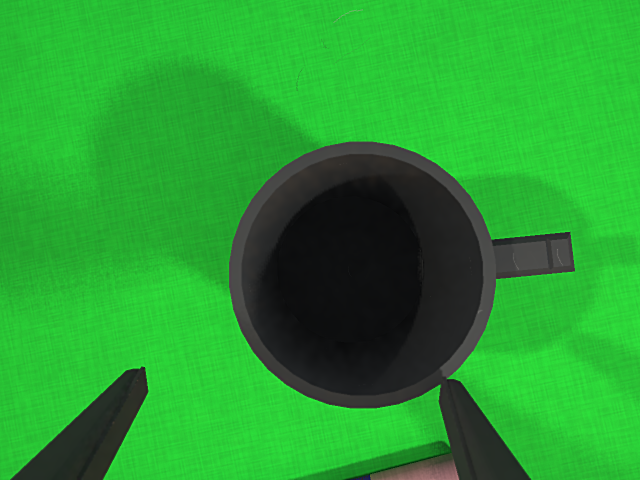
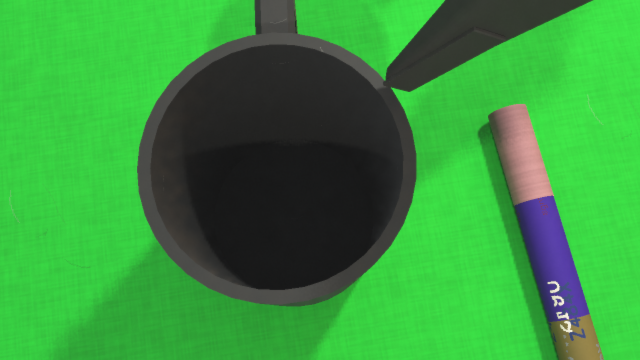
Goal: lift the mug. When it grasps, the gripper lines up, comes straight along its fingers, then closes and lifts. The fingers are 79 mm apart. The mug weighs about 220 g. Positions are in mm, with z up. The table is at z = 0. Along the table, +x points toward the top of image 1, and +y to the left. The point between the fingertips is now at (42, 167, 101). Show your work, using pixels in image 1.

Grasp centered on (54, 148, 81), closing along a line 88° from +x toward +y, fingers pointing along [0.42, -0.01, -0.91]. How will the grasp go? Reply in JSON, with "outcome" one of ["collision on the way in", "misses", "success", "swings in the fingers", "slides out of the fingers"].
Open fingertips: (230, 323) and (488, 331)
Their height above the table: 81 mm
Way in: clear.
The fingers overlap it by 21 mm from their tips.
Width at the pads: 67 mm
Once gripped, the pads press on it about 20° from head-on.
Weight: about 220 g
Center of mass: (370, 268)
The pads can hold that.
Answer: {"outcome": "success"}
